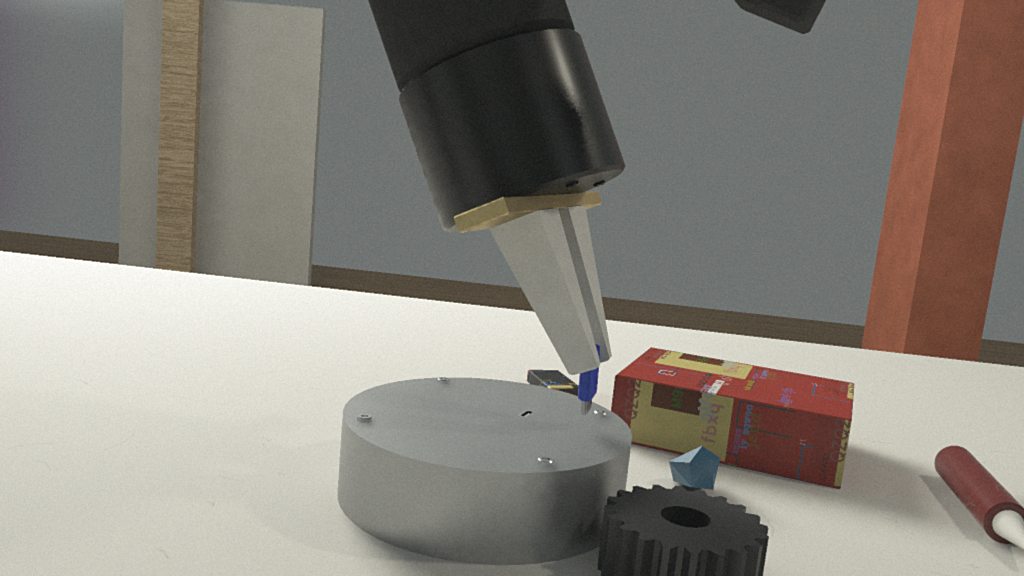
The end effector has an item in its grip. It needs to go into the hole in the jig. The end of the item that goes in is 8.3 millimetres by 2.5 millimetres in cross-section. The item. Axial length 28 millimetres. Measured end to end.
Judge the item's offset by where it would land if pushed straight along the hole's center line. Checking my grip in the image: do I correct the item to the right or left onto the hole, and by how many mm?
Left, 24.1 mm
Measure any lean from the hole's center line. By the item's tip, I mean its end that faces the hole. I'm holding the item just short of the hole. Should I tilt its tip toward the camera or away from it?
Toward the camera.
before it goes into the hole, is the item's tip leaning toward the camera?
no
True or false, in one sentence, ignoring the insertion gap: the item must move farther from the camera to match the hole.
True, it must move farther from the camera.
